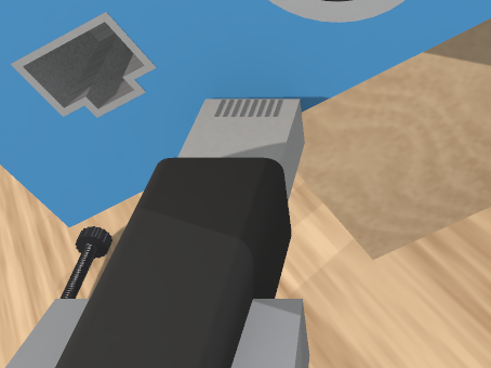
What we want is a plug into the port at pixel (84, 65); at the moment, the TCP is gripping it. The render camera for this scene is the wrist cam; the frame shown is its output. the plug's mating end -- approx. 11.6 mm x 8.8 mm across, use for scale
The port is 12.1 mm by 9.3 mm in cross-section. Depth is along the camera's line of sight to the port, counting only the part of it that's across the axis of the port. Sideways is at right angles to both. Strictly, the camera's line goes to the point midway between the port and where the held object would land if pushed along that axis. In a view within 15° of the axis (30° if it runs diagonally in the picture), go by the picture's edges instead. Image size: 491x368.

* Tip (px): [256, 120]
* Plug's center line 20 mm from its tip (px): [214, 230]
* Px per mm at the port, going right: 9.0
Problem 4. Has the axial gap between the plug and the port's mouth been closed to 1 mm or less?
Yes
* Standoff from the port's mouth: 0.7 mm
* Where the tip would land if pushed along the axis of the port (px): [256, 116]
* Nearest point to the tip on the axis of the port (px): [82, 69]
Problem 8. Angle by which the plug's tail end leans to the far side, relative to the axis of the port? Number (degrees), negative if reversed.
0
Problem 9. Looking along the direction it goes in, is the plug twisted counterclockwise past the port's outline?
No.
